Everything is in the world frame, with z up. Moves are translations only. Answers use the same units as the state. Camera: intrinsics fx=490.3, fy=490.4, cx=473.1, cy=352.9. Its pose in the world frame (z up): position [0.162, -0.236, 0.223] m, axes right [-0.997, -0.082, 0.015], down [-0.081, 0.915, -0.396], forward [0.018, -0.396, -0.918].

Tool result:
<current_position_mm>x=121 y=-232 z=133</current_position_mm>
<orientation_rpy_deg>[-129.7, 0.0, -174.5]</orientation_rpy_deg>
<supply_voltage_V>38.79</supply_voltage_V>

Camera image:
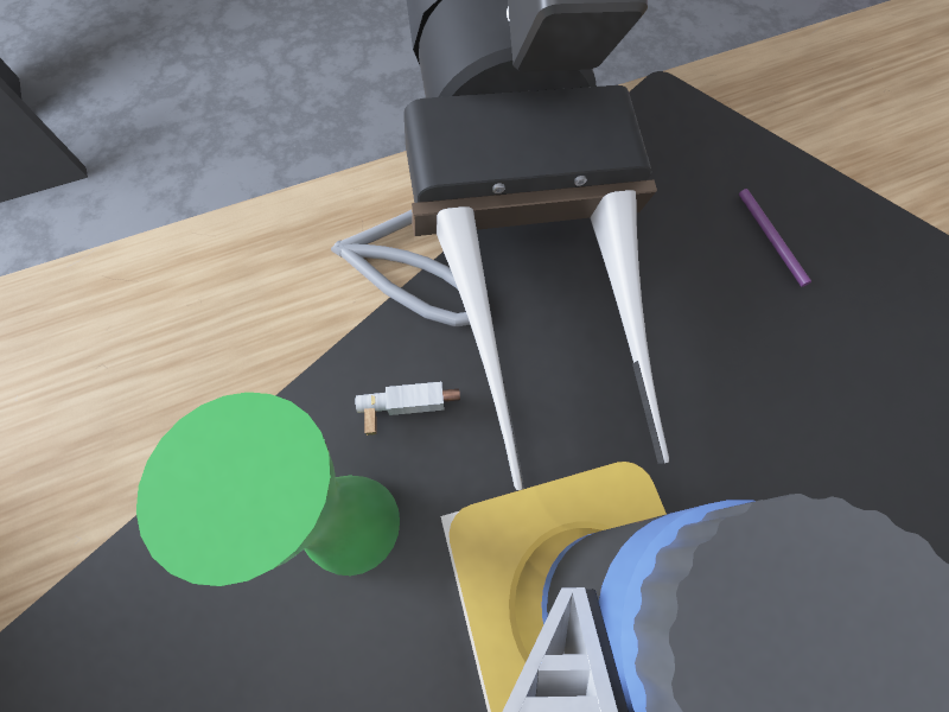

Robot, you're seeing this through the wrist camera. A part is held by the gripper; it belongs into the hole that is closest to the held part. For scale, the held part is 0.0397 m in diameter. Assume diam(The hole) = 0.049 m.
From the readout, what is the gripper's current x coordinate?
121

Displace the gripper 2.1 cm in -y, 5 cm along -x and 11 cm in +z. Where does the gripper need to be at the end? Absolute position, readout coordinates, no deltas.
x=71 y=-253 z=243

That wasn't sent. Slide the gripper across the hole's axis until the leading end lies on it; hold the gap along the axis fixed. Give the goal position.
x=121 y=-230 z=133

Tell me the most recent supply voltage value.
38.79 V
